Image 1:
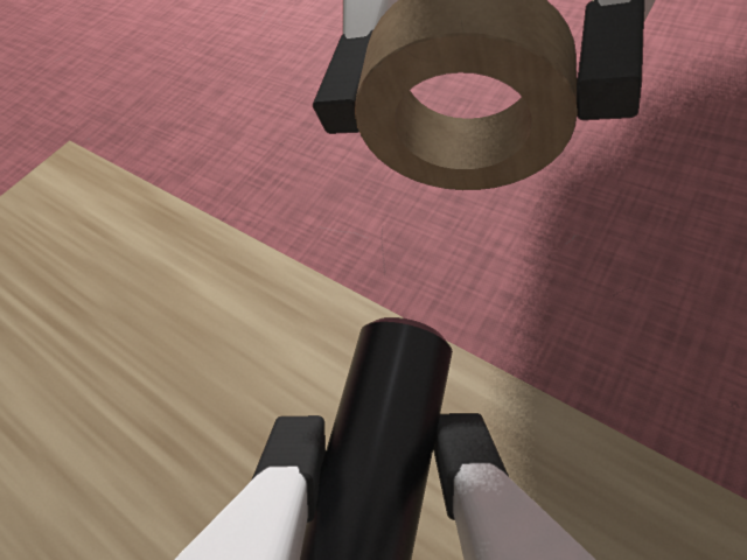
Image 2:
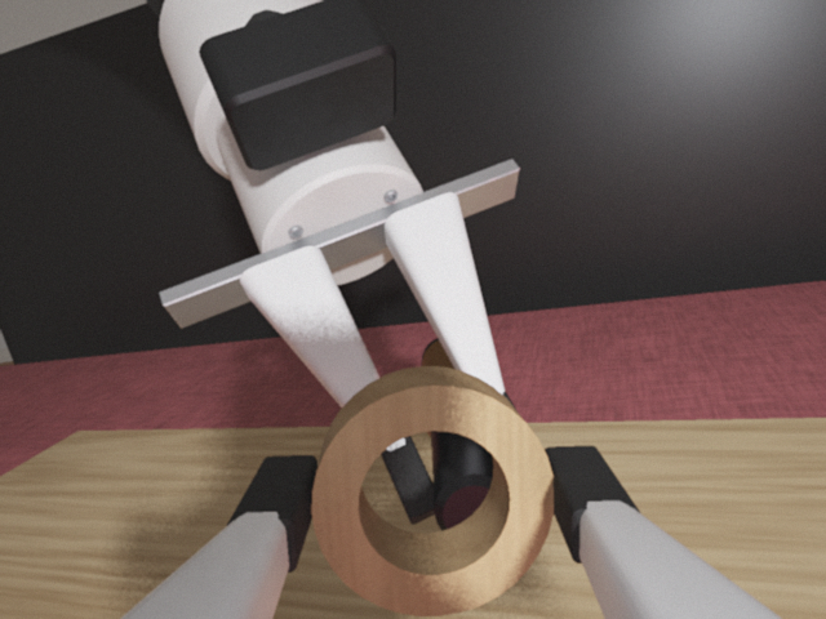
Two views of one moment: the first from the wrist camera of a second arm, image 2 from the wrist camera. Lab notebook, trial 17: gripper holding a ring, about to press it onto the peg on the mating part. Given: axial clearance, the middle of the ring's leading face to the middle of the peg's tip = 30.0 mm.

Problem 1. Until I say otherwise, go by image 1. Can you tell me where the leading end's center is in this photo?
[461, 126]

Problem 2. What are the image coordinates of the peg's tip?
[407, 334]

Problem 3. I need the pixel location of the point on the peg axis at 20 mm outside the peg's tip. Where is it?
[427, 252]

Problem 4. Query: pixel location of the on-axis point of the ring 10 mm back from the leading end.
[465, 86]

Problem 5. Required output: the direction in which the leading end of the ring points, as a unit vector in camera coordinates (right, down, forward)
[-0.15, 0.89, -0.43]

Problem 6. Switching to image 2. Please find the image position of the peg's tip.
[474, 514]

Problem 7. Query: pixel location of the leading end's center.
[427, 470]

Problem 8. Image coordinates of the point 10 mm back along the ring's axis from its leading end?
[432, 494]

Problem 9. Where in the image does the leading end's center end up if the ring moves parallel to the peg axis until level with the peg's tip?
[425, 410]

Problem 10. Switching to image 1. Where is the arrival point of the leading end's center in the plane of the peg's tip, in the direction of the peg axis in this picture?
[428, 266]

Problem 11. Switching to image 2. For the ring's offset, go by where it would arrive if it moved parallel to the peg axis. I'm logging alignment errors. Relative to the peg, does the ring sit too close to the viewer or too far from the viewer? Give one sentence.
It sits too close to the viewer.

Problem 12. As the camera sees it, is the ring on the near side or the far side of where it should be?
the near side

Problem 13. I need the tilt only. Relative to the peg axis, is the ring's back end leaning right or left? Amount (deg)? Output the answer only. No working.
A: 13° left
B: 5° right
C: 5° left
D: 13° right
B

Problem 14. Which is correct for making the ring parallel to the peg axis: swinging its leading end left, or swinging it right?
right

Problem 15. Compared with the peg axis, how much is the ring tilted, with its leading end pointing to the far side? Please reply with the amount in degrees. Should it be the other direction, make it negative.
3

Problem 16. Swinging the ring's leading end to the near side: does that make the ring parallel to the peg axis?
yes

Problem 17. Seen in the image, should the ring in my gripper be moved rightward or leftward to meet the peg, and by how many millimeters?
Rightward, 9 mm

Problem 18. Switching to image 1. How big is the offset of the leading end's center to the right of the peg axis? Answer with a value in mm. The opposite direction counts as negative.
1

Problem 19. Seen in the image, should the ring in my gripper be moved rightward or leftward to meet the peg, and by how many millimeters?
Leftward, 1 mm
